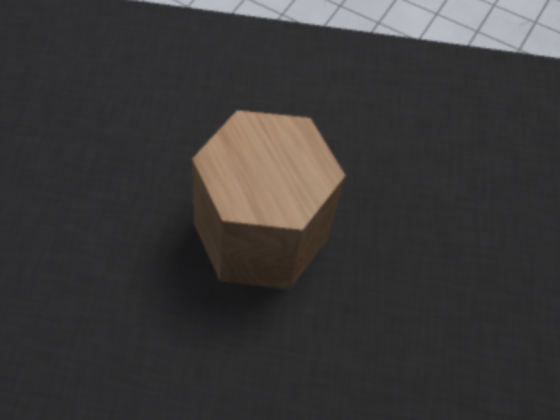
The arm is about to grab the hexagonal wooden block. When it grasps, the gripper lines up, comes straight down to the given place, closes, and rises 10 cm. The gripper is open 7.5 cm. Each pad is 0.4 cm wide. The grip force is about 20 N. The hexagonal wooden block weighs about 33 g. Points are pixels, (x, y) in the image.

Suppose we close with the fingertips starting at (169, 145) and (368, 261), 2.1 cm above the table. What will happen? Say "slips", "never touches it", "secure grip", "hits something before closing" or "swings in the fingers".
secure grip
